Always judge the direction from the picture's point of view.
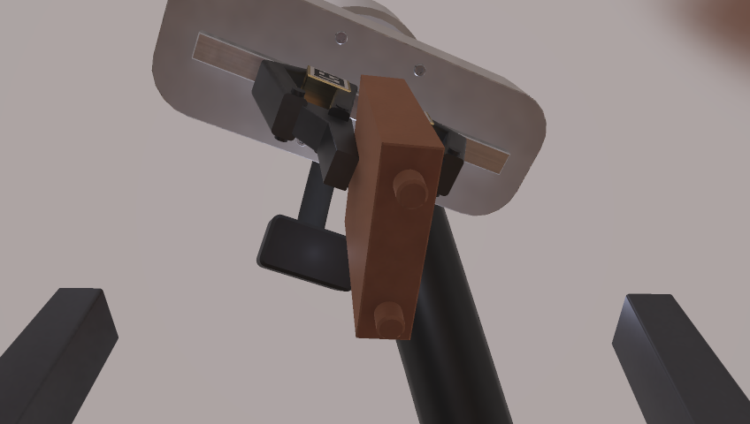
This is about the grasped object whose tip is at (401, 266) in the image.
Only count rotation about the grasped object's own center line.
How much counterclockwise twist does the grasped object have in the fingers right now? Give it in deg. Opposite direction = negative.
15.8
